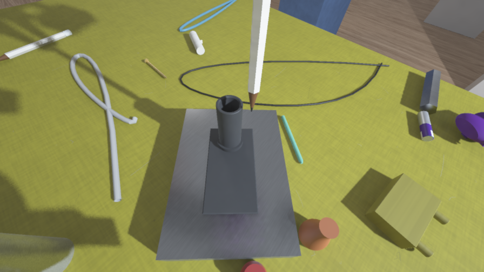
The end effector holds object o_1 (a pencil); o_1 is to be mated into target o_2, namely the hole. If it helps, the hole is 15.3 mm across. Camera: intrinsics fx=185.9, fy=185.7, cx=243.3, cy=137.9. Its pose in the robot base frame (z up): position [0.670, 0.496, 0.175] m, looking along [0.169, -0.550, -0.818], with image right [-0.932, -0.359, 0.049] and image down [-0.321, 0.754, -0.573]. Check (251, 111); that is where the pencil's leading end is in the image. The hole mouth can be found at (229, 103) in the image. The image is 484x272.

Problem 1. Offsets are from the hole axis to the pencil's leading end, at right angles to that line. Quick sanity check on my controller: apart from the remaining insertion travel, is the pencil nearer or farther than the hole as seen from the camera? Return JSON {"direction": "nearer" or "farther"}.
{"direction": "nearer"}

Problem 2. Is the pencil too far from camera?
No

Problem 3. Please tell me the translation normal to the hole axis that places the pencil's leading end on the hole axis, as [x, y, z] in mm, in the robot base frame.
[17.7, -1.0, 0.0]

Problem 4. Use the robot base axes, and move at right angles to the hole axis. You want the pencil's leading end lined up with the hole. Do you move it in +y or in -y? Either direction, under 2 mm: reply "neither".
neither

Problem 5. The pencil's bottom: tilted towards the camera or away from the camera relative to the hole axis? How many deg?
Towards, 1°

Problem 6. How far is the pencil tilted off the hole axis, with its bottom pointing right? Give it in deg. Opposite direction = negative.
1
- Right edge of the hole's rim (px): (239, 104)
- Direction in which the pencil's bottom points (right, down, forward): [-0.03, 0.59, 0.80]
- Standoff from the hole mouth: 1 mm
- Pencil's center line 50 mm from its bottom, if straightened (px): (259, 42)
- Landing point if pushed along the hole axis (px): (251, 111)
